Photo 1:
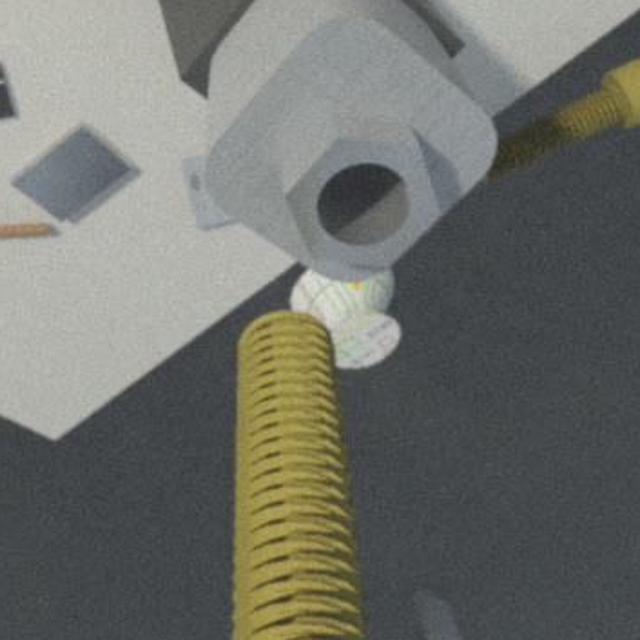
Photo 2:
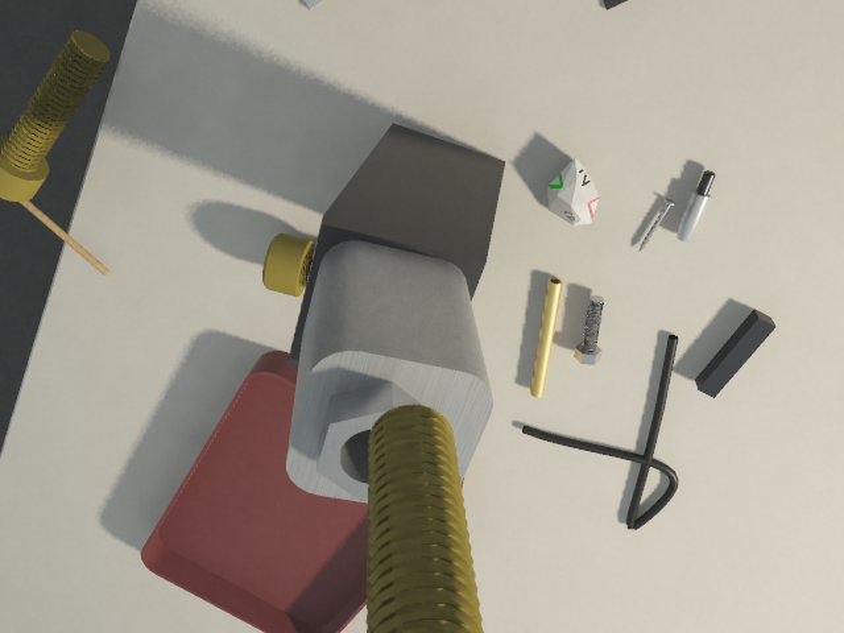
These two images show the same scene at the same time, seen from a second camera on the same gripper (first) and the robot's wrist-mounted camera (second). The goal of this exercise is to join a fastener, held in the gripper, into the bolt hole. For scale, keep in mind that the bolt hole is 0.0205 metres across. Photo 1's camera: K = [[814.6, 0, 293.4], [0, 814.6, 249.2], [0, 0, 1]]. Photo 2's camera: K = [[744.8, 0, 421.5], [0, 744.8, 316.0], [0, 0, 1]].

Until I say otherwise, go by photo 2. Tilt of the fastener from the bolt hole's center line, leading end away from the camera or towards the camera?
away
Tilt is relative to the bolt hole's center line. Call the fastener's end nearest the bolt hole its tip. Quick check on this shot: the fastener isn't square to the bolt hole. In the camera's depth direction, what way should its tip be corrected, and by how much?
Toward the camera, 4.3°
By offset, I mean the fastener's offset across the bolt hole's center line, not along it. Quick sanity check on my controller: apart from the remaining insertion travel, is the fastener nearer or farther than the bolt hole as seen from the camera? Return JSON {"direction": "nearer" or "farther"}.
{"direction": "nearer"}
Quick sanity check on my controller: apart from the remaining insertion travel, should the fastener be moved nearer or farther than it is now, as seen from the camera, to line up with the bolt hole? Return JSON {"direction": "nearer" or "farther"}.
{"direction": "farther"}
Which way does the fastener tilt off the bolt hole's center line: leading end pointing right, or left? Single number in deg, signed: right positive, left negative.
0.3
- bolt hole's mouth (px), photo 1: x=363, y=205
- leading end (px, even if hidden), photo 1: x=286, y=344
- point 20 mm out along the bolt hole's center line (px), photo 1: x=377, y=255
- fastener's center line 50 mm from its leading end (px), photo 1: x=296, y=564
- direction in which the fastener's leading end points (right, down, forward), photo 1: [-0.04, -0.59, 0.80]
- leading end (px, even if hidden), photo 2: x=410, y=437
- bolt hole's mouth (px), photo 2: x=376, y=457
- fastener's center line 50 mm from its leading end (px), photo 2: x=423, y=614
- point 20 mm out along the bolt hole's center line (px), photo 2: x=377, y=512
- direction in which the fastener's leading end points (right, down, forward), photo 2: [-0.06, -0.47, 0.88]
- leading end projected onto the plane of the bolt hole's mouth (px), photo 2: x=406, y=381
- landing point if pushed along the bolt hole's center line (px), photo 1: x=281, y=285
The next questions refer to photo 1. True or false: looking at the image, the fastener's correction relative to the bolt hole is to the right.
True
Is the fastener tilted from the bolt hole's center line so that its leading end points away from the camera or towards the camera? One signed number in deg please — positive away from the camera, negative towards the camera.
-3.8
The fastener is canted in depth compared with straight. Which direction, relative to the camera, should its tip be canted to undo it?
Away from the camera
